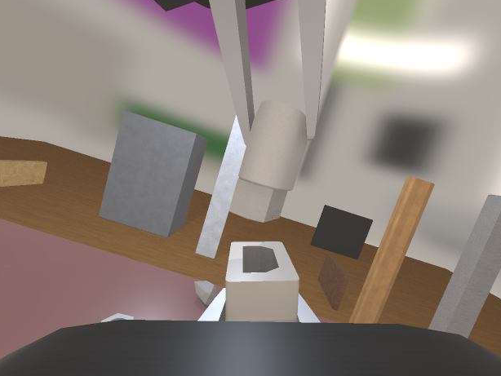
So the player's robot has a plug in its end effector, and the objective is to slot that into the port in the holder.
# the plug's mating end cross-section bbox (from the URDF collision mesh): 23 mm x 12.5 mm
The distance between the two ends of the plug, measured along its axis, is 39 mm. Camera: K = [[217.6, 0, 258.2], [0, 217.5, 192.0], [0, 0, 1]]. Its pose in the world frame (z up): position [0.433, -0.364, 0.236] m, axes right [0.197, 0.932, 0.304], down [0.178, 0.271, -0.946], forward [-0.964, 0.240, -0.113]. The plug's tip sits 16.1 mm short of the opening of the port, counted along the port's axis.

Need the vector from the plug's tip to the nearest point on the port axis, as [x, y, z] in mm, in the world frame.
[3.0, 0.3, 0.2]

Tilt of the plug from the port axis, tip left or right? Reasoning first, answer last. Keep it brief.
Tip at [257, 214]
30 mm back along its center line: [280, 138]
If it were straight, that would be at [259, 135]
The difference has a component of 21.0 px right
At about 2.7 px/mm, that's 21.0 / 2.7 = 7.8 mm
Its back end leans asin(7.8 / 30) = 15° that way, so its tip points left
Final answer: Left

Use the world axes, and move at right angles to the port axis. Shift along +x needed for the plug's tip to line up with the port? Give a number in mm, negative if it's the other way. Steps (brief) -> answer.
Move right ≈ 0.9 mm, along [0.20, 0.94, 0.29]
Move to the far side ≈ -2.8 mm, along [-0.98, 0.21, 0.02]
x: 0.9 × 0.2 + -2.8 × -0.98 = 2.9 mm
Final answer: +2.9

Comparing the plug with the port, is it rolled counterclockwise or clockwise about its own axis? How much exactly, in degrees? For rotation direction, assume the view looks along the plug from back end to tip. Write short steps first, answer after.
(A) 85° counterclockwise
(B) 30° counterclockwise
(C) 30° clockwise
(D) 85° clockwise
Across its tip, its midline runs from [244, 209] to [272, 220]
Matched to the port, that would run from [242, 210] to [273, 218]
So it's rolled about 30° clockwise
Final answer: C

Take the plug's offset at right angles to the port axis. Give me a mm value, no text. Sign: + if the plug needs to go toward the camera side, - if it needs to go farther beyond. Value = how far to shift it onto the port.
2.8

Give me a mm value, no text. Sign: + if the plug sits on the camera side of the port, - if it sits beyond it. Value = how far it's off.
-2.8

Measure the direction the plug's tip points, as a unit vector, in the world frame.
[0.00, 0.03, -1.00]
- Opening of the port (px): [259, 257]
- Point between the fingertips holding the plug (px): [280, 143]
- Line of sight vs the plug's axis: 78°
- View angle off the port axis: 66°
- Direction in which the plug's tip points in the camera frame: [-0.28, 0.95, 0.12]
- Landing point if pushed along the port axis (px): [257, 254]
